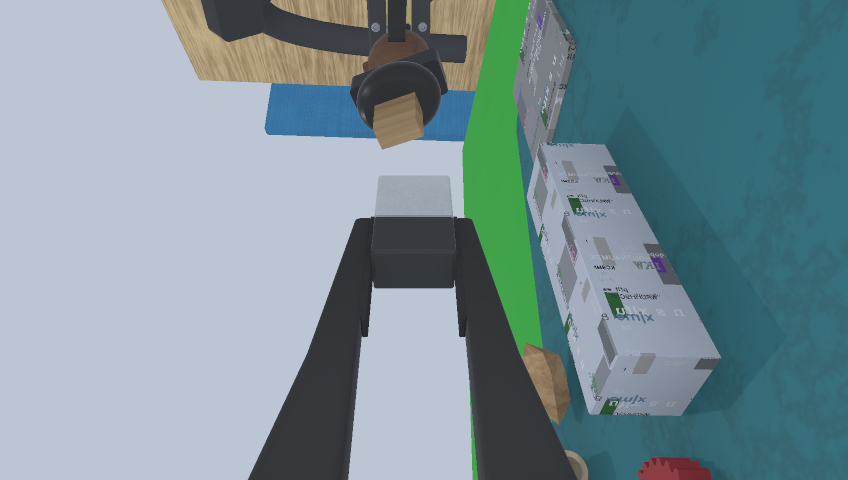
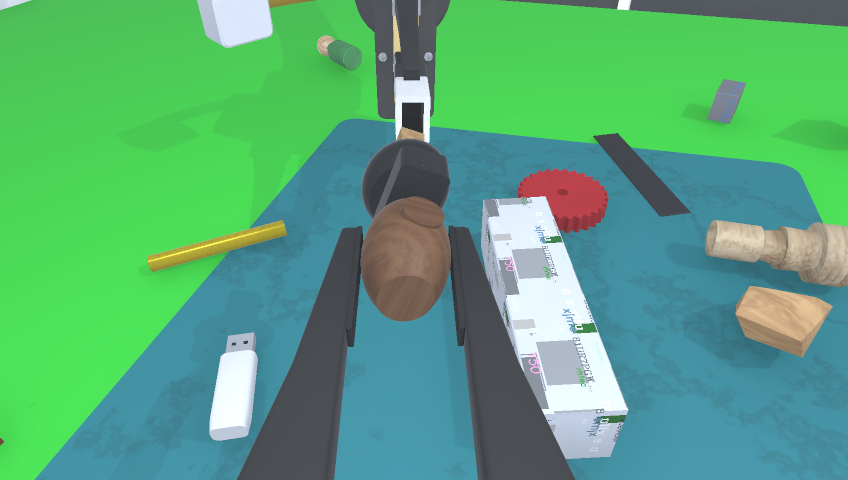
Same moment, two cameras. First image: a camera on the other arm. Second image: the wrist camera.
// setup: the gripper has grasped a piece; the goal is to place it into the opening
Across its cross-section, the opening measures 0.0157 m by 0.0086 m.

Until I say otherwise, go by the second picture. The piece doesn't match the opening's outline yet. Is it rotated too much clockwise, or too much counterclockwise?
It's rotated too much clockwise.
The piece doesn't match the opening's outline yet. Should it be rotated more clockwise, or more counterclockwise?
It should be rotated more counterclockwise.
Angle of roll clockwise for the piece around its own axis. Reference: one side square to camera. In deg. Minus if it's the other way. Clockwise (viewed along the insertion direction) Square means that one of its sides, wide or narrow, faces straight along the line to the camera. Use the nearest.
19.5
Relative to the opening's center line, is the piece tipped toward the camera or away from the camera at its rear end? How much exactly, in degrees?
1.2° toward
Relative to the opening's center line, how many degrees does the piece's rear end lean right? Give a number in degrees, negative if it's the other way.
-1.5
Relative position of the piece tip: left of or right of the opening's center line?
Left
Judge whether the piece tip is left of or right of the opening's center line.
Left
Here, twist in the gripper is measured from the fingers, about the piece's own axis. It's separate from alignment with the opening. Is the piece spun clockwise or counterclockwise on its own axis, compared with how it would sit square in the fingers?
Clockwise
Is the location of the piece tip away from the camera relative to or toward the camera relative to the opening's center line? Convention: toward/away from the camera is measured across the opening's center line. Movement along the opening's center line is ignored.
Toward
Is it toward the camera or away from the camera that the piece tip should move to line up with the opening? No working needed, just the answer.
Away
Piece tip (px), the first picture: (398,133)
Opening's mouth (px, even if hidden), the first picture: (414,194)
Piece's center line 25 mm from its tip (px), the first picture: (398,99)
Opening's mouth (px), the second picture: (412,120)
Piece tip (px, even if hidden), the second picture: (405,147)
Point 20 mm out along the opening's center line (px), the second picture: (414,146)
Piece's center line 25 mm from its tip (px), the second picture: (405,187)
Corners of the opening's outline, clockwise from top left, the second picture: (401,102), (423,102), (423,138), (402,138)
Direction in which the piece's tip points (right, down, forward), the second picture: [-0.02, -0.63, 0.77]
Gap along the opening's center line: 3.00 cm
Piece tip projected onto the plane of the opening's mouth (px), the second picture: (403,108)
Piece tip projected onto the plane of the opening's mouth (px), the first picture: (395,184)
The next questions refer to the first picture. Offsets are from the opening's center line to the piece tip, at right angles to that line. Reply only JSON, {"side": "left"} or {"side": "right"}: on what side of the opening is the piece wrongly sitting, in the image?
{"side": "left"}
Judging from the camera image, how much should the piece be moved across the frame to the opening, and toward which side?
5.4 mm toward the right
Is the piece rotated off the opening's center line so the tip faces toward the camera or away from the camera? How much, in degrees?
1.5° away
